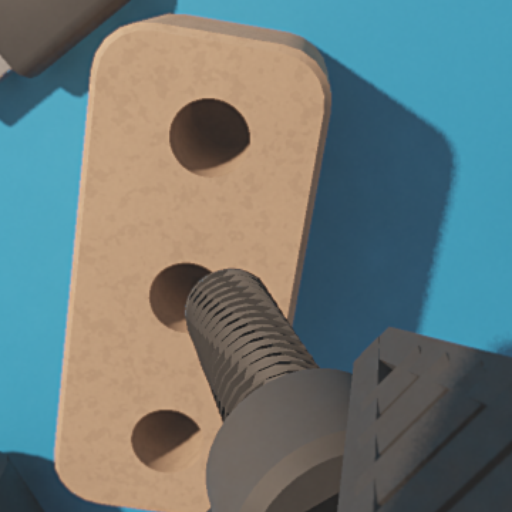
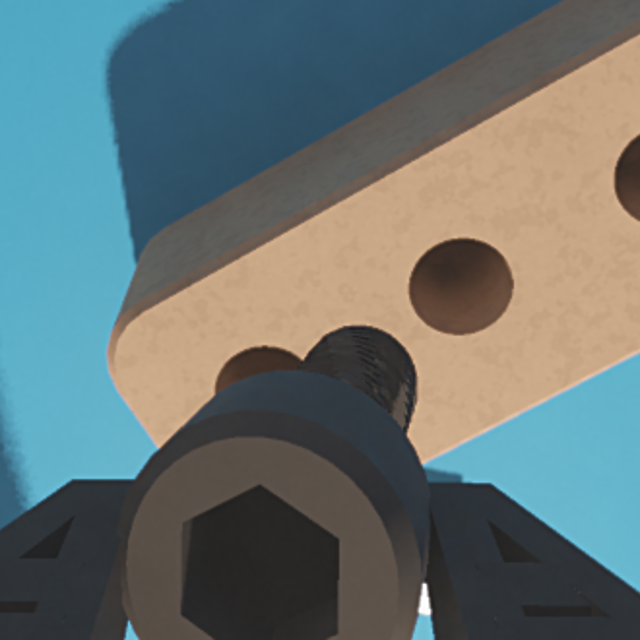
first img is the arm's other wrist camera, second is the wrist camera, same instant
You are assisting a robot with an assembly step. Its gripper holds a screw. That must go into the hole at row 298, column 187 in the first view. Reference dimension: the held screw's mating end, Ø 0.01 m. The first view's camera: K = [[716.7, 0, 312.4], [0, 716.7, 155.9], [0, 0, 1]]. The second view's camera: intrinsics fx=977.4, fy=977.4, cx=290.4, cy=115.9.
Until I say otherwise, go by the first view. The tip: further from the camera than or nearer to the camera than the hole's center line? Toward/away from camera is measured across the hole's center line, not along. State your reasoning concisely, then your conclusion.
The first view: tip at (226, 306), hole at (187, 298)
The second view: tip at (361, 380), hole at (461, 287)
Let g be the gap along the axis, d the offset away from the first view's camera, and s the offset to the right in the first view
s ≈ 5.1 mm
In the first view it looks -0.6 mm out along the axis: 0.45 g + 0.89 d - 0.05 s = -0.6
In the second view it looks -10.8 mm across the axis (right is positive): 1.0 d + 0.02 s = -10.8
Solving: g = 20.8 mm, d = -10.9 mm
Final answer: nearer
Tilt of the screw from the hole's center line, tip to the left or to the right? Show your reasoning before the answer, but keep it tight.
Tip at (226, 306)
30 mm back along its center line: (312, 475)
If it were straight, that would be at (180, 489)
The difference has a component of 122.3 px to the right
At about 13.33 px/mm, that's 122.3 / 13.33 = 9.2 mm
Its rear end leans asin(9.2 / 30) = 18° that way, so its tip points to the left
Final answer: left
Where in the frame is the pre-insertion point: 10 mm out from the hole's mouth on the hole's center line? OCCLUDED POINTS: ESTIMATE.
(174, 331)
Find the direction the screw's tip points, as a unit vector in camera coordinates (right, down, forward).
[-0.32, -0.23, 0.92]
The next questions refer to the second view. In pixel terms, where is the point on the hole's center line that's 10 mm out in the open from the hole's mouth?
(478, 330)
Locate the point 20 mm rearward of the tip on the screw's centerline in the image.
(320, 459)
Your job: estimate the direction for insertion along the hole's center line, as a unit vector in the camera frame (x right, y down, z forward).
[0.00, -0.24, 0.97]
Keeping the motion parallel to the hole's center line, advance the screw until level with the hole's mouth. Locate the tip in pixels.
(347, 281)
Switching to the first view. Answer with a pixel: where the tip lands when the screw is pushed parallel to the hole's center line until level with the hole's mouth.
(243, 241)
